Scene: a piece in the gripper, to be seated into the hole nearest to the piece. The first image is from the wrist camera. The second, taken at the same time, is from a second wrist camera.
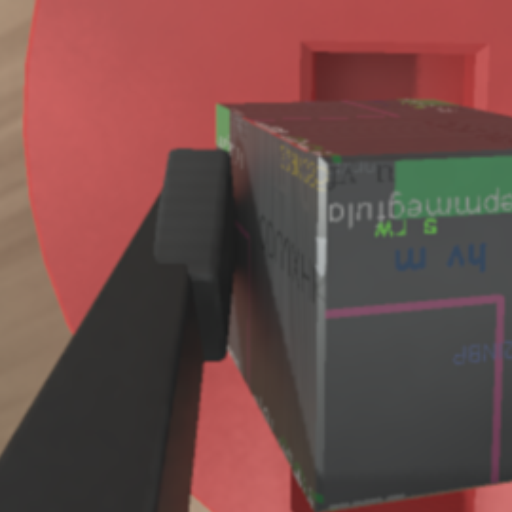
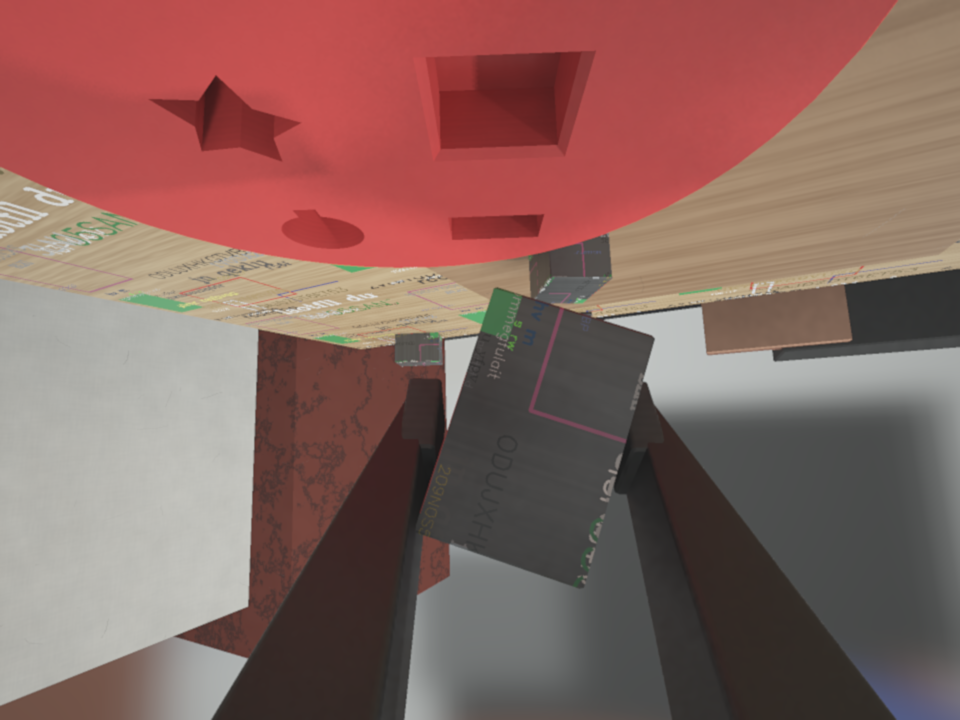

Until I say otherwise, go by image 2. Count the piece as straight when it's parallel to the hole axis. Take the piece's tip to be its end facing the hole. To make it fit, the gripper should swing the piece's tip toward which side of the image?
Left
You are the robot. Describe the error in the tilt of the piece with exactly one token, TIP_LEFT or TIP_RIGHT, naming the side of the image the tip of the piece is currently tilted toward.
TIP_RIGHT
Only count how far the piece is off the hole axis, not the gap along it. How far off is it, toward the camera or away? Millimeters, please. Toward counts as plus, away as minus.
+1.1 mm
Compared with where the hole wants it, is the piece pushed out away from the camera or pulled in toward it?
Pulled in
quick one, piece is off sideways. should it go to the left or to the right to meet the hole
to the left
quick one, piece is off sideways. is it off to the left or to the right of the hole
to the right
